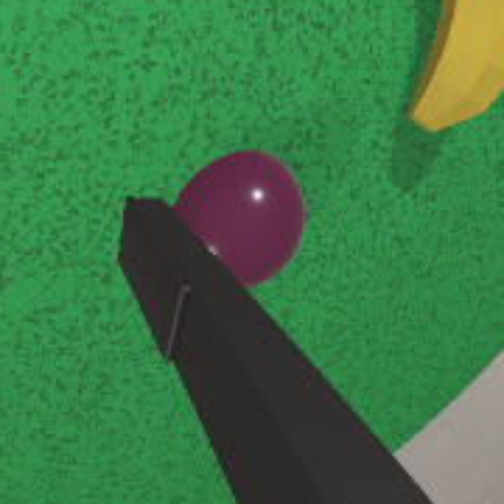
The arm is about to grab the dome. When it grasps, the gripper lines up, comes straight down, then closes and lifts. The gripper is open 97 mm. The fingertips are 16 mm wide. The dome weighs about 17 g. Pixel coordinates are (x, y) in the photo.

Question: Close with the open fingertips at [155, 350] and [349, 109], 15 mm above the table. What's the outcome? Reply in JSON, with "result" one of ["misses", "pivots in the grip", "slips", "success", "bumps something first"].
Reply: {"result": "slips"}
